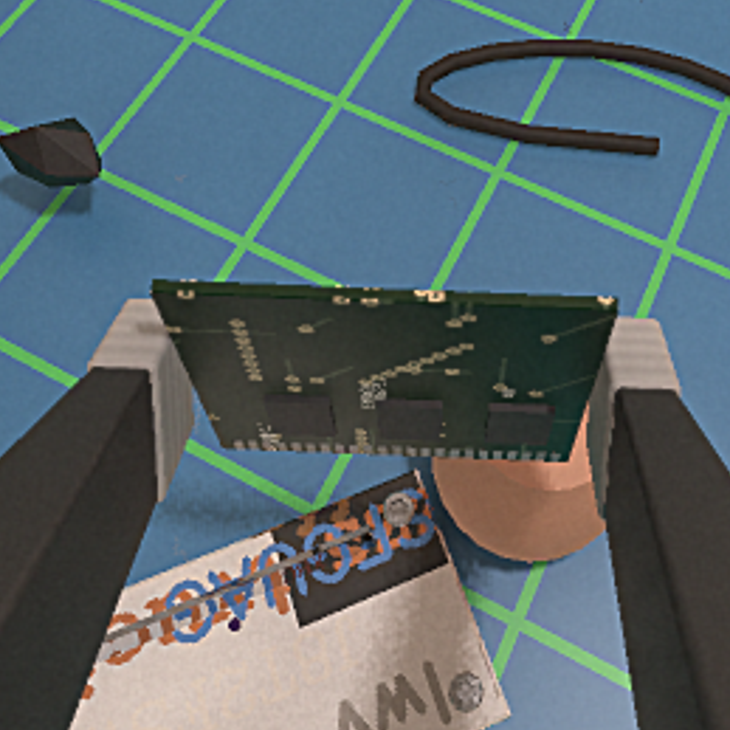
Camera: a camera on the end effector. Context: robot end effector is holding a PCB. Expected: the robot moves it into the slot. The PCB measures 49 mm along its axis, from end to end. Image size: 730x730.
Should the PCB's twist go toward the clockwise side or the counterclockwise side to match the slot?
counterclockwise
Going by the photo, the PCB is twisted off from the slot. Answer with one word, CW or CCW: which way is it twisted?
CW
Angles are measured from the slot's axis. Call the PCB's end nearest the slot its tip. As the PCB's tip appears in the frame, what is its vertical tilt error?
Tip tilted down
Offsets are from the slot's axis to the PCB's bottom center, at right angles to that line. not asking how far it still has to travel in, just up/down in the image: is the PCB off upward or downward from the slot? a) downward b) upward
b
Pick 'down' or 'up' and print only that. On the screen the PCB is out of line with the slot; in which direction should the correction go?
down
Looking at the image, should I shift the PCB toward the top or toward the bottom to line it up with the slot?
Shift it toward the bottom of the image.
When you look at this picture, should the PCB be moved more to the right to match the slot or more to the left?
left
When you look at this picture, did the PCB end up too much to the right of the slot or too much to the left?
right
